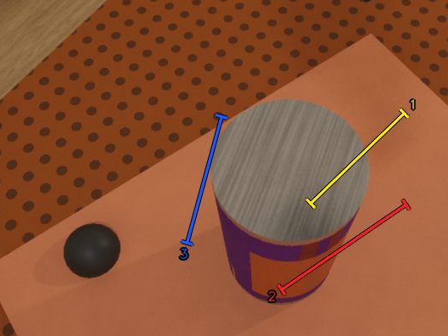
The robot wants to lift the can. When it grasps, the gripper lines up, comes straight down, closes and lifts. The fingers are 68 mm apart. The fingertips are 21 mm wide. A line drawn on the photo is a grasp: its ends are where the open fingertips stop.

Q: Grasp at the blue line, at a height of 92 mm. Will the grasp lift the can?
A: No.
